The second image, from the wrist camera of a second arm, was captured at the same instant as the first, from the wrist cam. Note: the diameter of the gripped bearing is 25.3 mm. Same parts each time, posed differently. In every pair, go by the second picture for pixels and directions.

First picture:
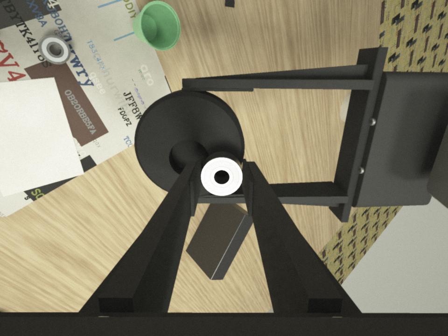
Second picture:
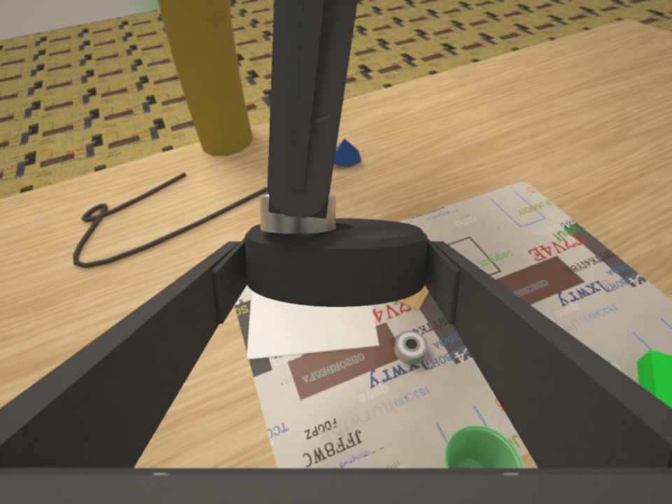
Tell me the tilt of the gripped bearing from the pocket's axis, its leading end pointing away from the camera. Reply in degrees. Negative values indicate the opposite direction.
0
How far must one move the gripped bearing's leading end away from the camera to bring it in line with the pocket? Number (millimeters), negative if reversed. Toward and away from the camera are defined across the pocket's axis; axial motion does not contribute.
20.5
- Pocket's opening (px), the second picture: (320, 226)

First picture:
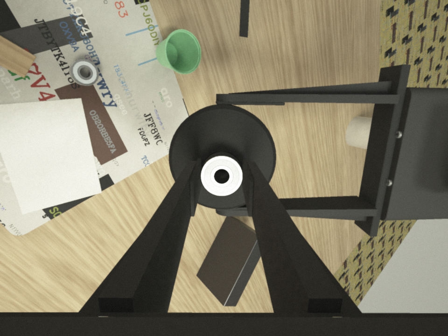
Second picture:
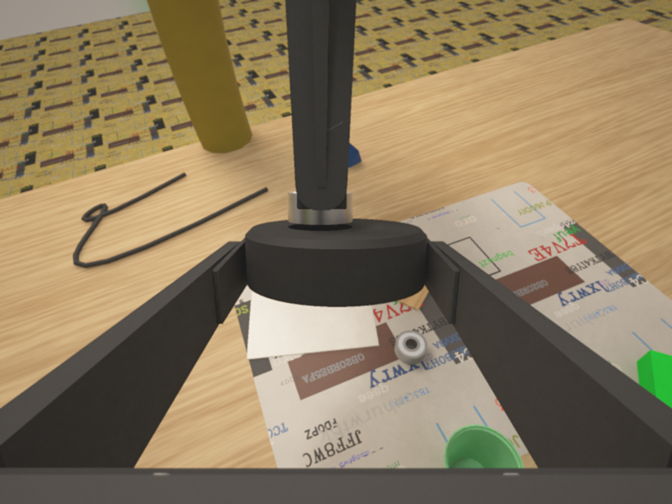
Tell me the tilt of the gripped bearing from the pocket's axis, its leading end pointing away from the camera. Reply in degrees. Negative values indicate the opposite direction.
0
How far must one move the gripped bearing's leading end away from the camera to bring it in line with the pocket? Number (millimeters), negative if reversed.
0.0
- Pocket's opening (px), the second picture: (320, 226)

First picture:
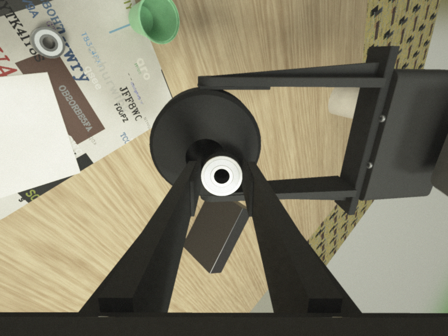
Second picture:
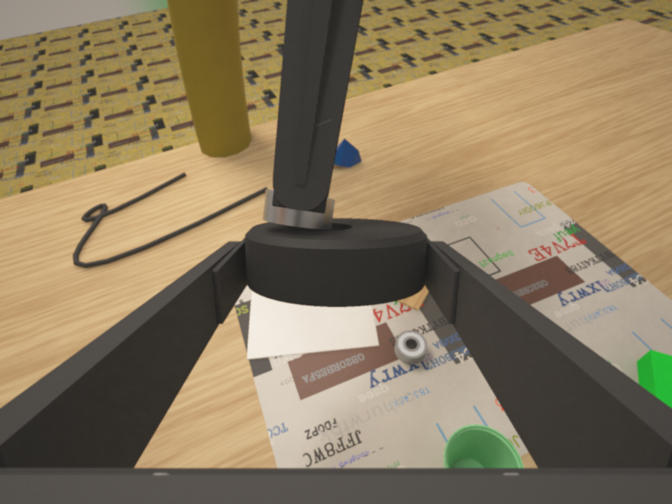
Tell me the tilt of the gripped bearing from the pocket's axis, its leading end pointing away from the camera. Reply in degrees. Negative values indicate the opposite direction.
-4
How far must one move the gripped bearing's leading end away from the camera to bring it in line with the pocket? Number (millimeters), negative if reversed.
9.6
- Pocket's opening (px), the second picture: (320, 226)

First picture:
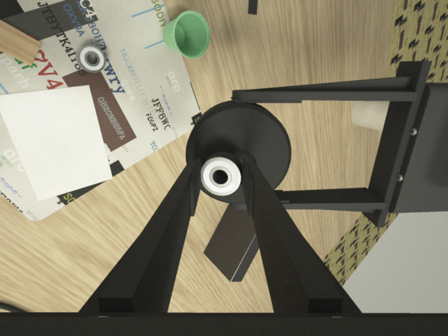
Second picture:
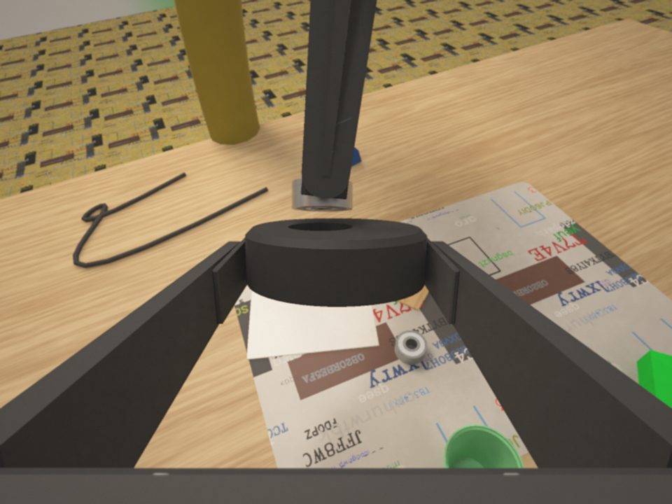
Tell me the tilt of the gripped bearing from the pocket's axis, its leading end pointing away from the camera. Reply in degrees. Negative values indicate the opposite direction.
-11
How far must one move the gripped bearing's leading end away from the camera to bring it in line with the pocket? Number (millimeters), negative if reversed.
-9.4
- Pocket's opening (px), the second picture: (320, 226)
